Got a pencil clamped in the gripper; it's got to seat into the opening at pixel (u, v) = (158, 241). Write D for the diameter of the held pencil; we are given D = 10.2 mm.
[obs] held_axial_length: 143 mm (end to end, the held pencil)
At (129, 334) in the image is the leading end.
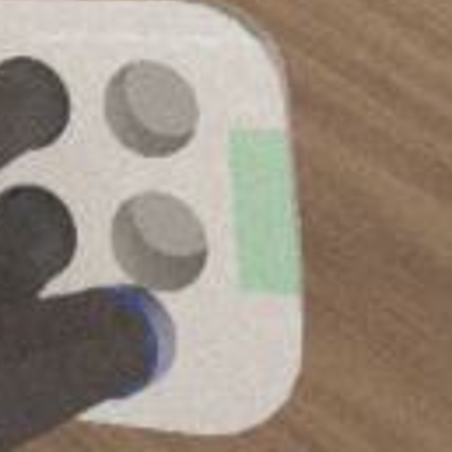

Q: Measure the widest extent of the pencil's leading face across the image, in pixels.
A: 88

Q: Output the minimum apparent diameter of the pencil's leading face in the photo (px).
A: 74

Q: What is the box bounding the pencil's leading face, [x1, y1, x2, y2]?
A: [90, 292, 168, 377]

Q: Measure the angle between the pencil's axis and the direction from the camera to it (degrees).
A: 11

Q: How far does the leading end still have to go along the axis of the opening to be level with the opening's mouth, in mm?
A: Unclear when looking along the axis: about 7 to 27 mm. A look from the side would settle it.

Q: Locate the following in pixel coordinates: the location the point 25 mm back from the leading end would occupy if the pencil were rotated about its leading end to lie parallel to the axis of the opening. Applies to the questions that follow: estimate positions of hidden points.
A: (96, 401)

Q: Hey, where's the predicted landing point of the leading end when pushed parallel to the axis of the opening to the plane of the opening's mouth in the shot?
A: (143, 305)

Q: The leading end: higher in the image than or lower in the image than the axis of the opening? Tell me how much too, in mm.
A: 7.0 mm lower

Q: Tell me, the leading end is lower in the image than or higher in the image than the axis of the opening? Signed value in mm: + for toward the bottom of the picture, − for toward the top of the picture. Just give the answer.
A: +7.0

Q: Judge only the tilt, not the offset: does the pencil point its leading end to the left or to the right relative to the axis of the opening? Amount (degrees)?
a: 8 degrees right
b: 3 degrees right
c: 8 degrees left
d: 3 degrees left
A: b

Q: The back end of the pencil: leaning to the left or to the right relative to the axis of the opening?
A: left

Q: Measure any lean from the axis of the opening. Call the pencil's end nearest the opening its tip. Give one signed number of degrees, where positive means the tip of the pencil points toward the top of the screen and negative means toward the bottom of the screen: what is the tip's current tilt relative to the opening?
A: -9

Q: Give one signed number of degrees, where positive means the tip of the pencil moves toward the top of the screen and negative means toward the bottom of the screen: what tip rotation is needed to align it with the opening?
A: 9

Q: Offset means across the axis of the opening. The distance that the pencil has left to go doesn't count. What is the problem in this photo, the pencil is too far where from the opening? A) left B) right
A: A

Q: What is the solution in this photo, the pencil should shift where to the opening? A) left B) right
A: B
